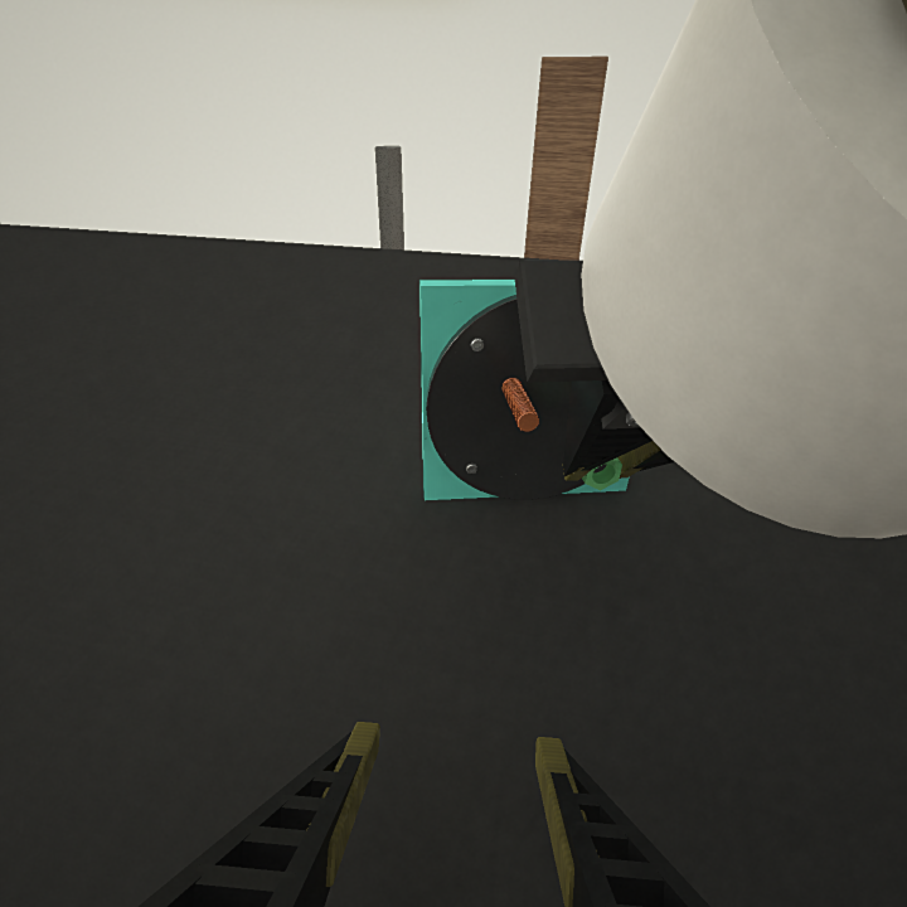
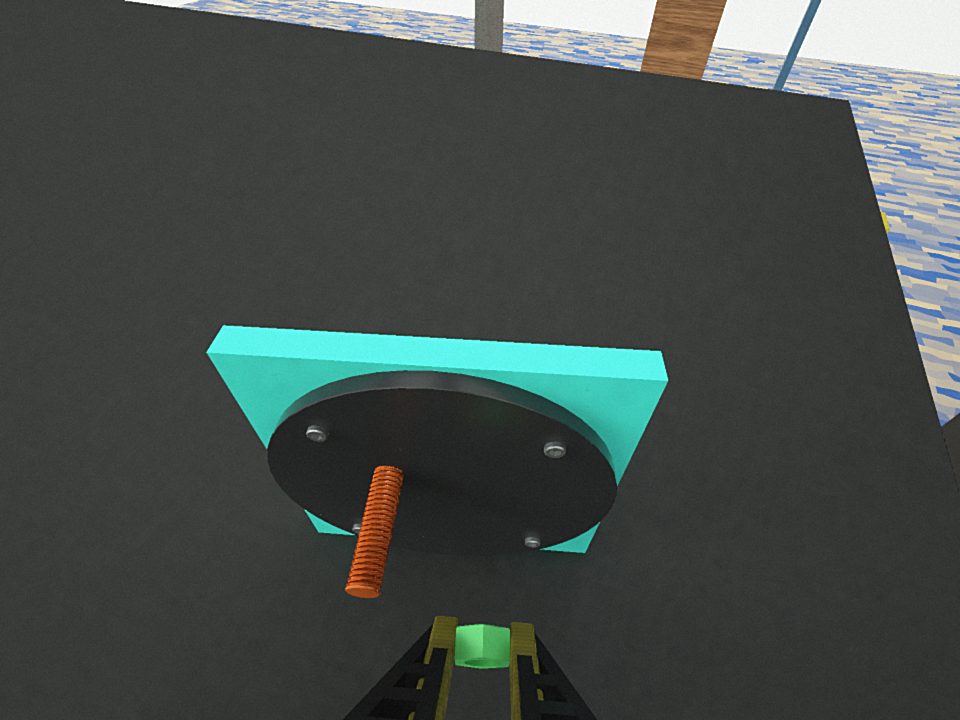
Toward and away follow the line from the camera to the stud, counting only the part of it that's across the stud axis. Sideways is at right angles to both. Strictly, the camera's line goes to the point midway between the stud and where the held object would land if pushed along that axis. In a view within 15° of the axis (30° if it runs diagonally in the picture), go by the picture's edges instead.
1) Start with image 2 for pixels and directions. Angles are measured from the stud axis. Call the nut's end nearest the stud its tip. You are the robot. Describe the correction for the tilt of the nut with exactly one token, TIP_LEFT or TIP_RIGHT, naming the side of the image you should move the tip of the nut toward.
TIP_RIGHT
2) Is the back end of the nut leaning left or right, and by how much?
Right, 3°
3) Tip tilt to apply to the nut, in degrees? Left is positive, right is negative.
-3°
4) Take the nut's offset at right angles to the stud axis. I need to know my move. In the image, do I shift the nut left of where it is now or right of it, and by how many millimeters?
Left of it, 29.0 mm
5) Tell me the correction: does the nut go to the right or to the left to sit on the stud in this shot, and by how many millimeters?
To the left, 29.0 millimeters
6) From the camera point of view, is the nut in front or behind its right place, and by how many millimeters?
Behind, 14.5 mm
